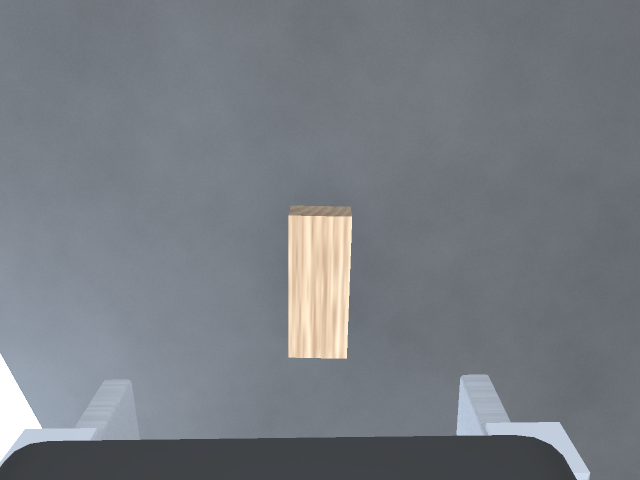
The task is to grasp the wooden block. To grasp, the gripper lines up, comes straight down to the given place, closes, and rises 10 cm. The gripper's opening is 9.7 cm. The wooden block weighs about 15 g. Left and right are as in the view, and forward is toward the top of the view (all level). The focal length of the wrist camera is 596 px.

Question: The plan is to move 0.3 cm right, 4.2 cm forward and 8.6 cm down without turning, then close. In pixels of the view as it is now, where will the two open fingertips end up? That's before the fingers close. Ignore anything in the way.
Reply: (194, 198) and (427, 194)

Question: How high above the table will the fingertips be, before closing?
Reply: 0.4 cm

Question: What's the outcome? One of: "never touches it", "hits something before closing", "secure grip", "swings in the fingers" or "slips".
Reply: secure grip

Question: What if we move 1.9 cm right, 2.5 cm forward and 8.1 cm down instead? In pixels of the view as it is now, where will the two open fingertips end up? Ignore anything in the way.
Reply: (233, 243) and (465, 239)

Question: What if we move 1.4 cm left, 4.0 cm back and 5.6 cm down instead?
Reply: (153, 410) and (387, 407)

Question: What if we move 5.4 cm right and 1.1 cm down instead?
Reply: (316, 388) and (621, 384)

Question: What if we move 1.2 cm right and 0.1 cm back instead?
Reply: (177, 409) and (497, 405)

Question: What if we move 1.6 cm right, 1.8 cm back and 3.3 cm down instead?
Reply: (211, 395) and (476, 391)

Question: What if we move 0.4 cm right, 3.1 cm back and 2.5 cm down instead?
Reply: (178, 440) and (447, 437)

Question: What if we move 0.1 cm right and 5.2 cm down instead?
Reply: (179, 328) and (431, 324)
